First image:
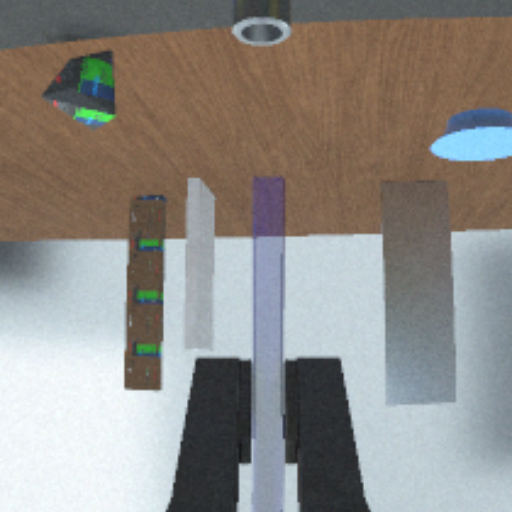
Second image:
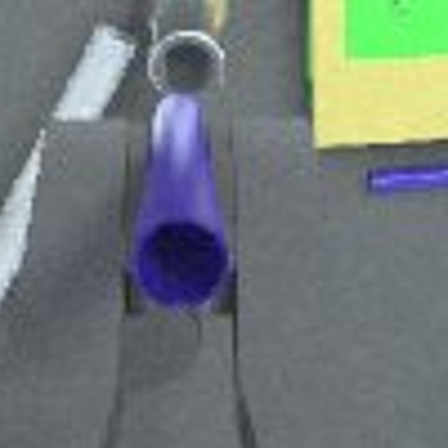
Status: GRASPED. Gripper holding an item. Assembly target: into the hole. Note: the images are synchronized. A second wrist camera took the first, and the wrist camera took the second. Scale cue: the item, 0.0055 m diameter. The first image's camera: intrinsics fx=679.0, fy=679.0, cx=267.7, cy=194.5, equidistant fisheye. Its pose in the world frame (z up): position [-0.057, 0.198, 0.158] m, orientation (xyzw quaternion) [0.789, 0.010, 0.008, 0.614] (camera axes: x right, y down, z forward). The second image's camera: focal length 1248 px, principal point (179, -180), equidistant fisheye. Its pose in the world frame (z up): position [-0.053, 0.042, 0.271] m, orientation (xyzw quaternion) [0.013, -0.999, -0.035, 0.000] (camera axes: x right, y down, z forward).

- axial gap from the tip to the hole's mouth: 26.7 mm
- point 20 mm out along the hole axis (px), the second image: (188, 110)
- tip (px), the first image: (268, 177)
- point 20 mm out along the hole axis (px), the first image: (261, 137)
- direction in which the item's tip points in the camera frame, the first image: [0.00, -1.00, 0.05]
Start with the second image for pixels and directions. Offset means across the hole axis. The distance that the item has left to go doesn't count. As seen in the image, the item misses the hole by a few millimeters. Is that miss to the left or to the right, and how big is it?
To the left, 1.2 mm
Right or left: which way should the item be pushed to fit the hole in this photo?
It should be pushed to the right.
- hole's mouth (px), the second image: (187, 68)
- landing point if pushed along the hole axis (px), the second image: (178, 59)
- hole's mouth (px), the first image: (261, 33)
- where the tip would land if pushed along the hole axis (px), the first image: (268, 36)
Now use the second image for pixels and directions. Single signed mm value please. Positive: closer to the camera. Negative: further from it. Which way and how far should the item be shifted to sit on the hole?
-1.3
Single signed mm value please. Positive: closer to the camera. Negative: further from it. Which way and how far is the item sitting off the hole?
1.3
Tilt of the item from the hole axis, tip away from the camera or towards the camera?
away
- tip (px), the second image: (178, 116)
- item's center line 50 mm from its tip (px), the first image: (268, 464)
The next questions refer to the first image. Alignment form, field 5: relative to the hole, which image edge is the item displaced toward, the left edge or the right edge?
Right edge
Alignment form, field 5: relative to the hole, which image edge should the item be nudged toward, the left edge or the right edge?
Left edge
